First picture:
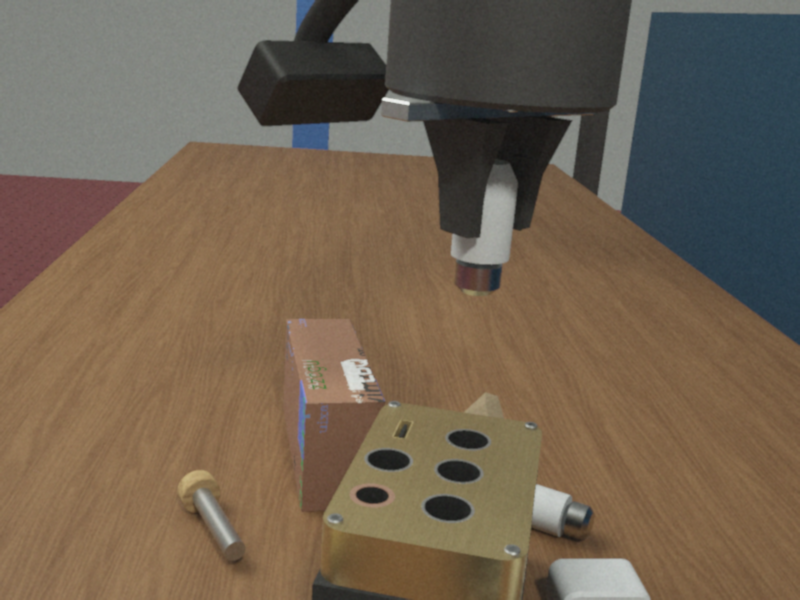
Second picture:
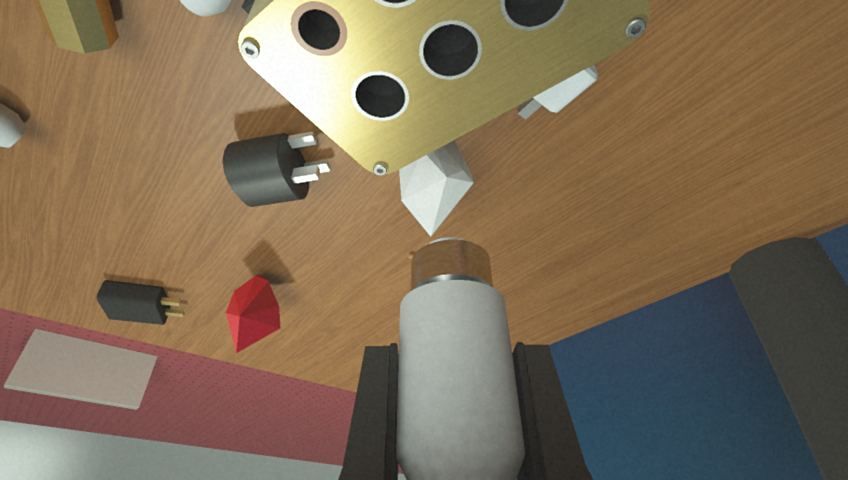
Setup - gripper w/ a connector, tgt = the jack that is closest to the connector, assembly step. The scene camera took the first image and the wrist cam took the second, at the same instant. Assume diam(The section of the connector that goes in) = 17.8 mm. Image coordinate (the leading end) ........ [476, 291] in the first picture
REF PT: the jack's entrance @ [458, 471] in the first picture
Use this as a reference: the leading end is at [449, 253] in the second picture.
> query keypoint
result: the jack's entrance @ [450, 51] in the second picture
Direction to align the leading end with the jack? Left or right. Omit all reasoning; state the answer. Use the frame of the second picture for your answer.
right
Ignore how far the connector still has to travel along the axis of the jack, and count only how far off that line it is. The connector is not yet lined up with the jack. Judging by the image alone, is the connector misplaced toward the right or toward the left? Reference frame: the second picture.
Toward the left
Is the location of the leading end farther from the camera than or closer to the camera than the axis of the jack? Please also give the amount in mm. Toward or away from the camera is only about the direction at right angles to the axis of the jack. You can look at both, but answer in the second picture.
1.9 mm farther
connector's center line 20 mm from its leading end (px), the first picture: [481, 240]
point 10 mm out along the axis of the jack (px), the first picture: [461, 449]
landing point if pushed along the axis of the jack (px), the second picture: [440, 57]
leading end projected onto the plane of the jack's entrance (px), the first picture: [457, 475]
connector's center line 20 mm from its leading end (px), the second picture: [453, 334]
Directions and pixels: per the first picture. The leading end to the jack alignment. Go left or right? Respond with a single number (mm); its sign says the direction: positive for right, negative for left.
0.5
